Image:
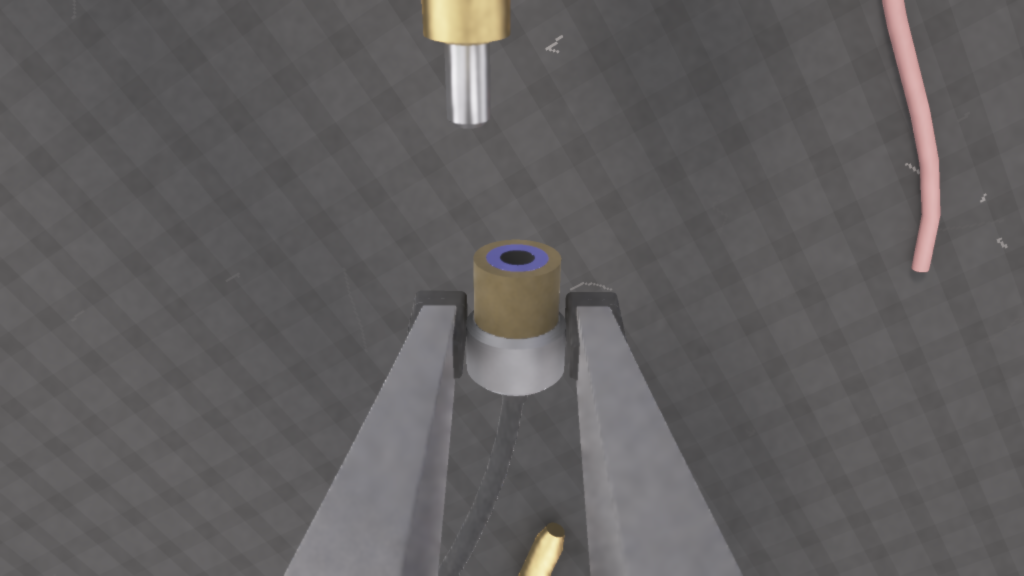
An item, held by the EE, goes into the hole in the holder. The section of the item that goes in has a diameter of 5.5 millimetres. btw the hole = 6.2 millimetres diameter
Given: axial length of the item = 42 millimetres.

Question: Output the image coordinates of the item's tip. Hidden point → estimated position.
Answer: (469, 123)
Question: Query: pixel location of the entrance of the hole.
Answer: (517, 257)
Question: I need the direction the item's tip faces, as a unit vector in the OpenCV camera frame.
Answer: [0.00, 0.87, 0.49]
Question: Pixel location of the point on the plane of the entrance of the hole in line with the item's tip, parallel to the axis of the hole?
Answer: (471, 337)
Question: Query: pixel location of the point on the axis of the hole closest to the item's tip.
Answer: (520, 76)
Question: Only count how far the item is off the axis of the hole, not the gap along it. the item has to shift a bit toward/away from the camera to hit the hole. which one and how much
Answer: away, 27 mm
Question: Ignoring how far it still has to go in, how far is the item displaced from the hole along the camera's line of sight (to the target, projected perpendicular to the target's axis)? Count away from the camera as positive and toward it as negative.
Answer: -27 mm
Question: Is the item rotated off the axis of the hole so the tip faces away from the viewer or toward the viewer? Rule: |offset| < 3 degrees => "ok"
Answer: ok
